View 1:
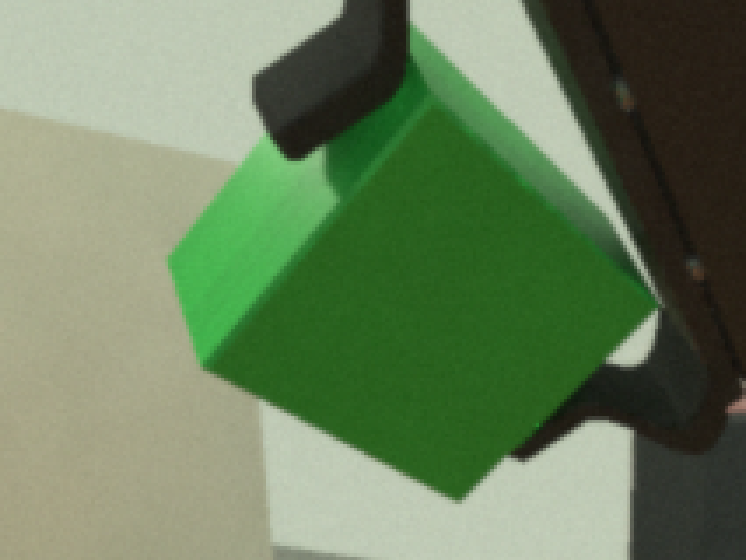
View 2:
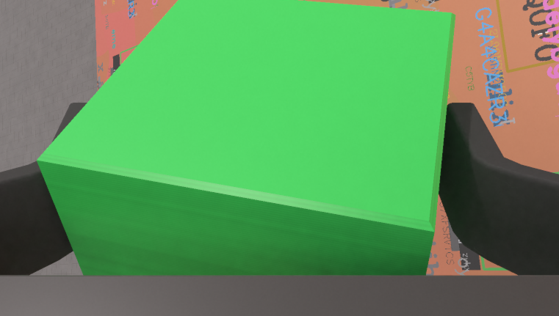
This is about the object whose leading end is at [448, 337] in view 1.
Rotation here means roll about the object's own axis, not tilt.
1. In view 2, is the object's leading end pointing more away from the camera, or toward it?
away
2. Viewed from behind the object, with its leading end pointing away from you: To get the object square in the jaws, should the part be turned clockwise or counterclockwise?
counterclockwise
